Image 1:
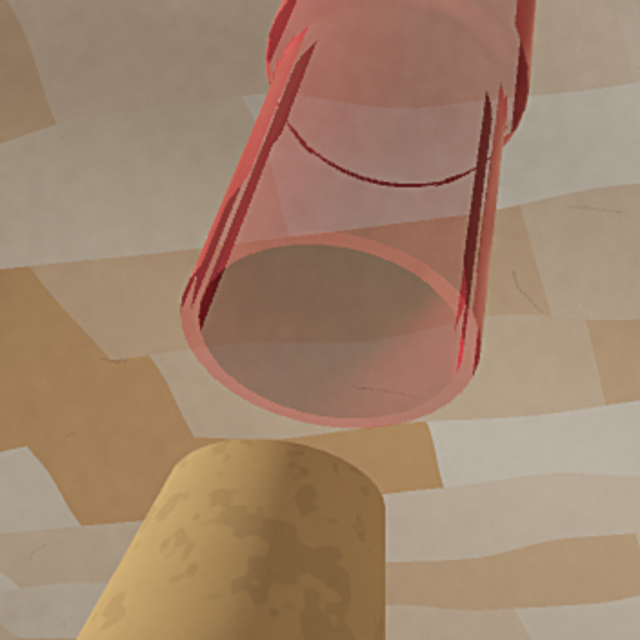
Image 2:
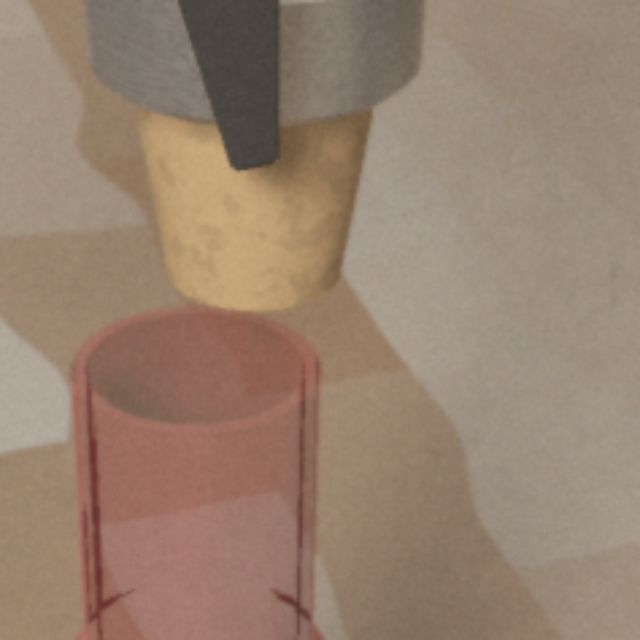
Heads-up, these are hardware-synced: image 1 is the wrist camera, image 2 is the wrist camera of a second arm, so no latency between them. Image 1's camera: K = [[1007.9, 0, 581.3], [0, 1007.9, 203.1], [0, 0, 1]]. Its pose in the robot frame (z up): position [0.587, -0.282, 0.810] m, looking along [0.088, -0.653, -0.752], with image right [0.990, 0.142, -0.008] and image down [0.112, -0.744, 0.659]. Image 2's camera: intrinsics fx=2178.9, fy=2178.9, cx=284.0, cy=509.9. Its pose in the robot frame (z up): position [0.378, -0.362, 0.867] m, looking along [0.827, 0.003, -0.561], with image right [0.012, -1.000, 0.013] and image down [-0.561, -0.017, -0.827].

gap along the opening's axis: 12.7 mm

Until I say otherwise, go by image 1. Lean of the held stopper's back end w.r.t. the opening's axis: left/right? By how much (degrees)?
0°

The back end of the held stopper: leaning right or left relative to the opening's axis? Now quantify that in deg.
0°
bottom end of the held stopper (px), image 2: [253, 268]
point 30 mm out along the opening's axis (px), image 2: [192, 97]
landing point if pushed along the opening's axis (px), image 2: [253, 377]
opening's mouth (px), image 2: [195, 366]

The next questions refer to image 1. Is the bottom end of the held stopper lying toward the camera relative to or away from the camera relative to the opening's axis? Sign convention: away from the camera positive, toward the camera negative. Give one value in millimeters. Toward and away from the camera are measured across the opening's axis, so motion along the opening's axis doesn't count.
6.3
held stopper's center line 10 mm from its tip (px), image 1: [247, 620]
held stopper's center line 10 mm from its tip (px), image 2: [254, 177]
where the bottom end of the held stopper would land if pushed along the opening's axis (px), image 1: [311, 379]
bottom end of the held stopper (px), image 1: [278, 502]
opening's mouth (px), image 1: [332, 338]
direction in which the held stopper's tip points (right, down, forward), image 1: [0.01, -0.66, 0.75]
